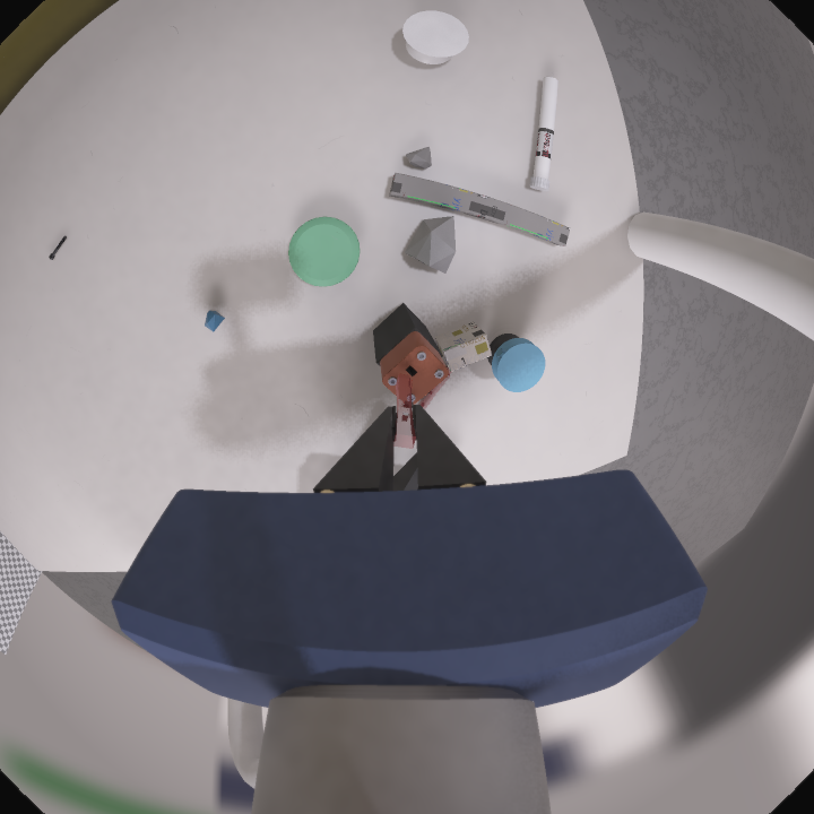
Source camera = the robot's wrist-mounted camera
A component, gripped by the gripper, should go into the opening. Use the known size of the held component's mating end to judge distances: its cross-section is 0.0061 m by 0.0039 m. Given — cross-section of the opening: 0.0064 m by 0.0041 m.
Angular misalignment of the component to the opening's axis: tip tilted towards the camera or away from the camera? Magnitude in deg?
away, 3°
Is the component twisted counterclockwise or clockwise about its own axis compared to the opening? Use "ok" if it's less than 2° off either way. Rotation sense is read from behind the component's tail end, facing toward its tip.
counterclockwise
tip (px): (403, 376)
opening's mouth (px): (411, 371)
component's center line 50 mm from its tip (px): (404, 423)
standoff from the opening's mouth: 2.5 mm
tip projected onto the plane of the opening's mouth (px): (403, 374)
